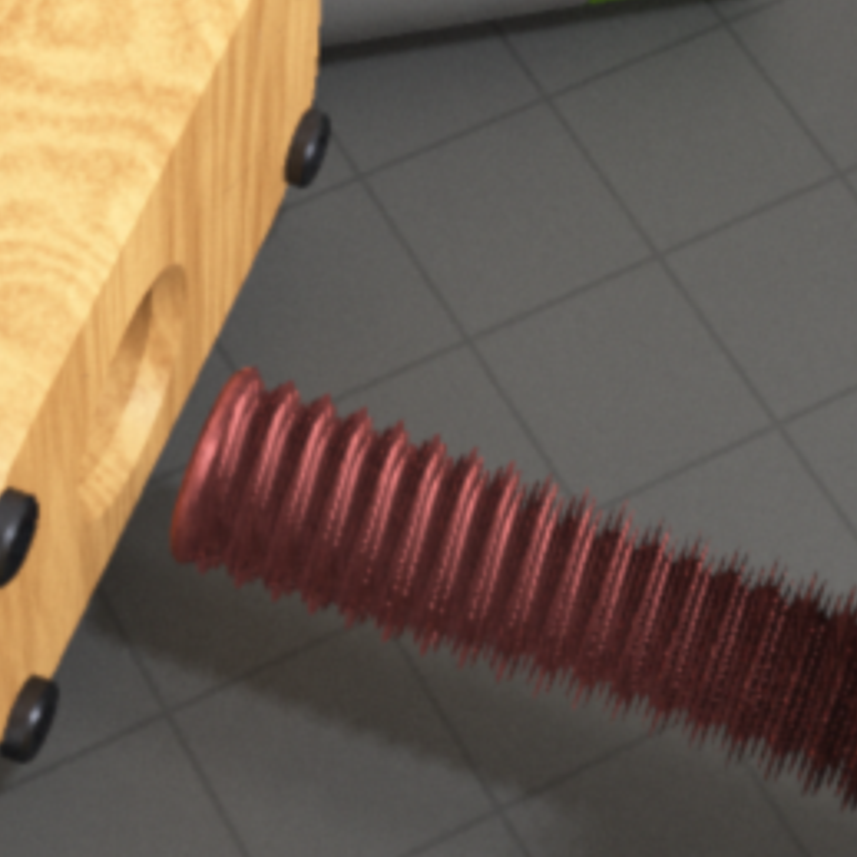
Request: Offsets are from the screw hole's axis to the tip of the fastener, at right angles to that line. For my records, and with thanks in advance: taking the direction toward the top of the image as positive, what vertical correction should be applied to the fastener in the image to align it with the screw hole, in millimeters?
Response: +3.1 mm
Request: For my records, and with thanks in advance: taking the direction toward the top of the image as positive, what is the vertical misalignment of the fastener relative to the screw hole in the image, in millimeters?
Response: -3.1 mm
